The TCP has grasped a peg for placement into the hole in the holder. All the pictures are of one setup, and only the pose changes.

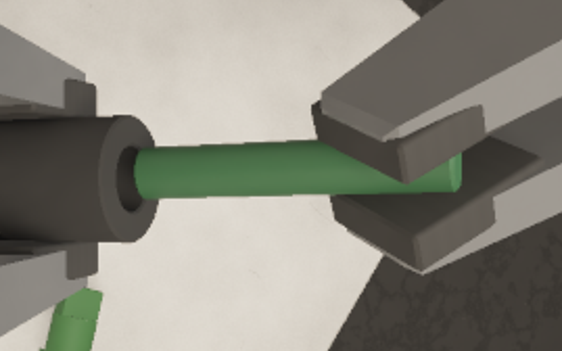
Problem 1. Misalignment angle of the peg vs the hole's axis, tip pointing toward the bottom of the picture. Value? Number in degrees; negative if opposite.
1
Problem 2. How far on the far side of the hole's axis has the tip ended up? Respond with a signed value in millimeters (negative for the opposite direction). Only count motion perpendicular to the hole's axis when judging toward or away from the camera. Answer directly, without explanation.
1.4
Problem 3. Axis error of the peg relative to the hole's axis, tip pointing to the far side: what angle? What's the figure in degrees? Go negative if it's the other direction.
-2
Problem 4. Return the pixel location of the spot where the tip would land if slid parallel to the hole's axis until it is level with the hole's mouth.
[138, 173]
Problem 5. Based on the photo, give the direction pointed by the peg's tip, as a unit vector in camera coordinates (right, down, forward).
[-0.91, 0.02, 0.41]

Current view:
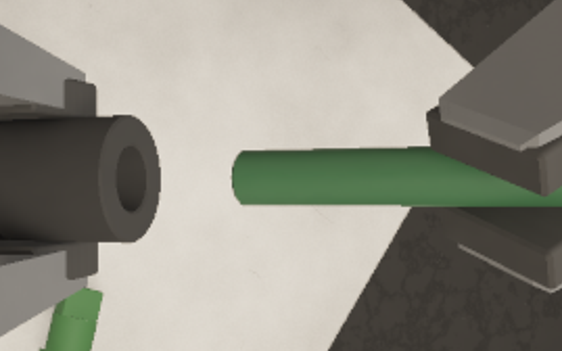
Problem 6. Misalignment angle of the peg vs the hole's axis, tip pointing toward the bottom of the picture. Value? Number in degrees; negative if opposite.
0
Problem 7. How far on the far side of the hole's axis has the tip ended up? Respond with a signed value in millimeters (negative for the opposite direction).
0.0
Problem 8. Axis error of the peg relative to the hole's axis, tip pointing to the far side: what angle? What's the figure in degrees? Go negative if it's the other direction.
0
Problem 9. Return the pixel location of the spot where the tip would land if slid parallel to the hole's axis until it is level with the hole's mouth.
[133, 179]
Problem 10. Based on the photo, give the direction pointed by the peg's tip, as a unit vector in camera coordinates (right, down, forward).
[-0.90, 0.00, 0.44]
